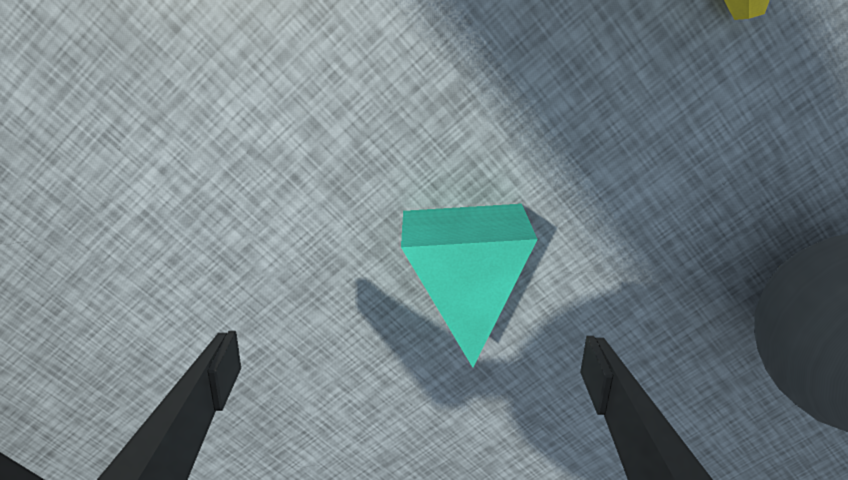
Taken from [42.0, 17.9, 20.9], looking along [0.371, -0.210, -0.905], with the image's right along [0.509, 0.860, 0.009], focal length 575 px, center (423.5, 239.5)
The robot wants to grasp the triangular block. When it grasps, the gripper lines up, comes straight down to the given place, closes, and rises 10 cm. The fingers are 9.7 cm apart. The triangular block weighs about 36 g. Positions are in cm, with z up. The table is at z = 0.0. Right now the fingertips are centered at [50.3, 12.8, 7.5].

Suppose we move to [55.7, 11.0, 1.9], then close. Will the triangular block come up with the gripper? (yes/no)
no
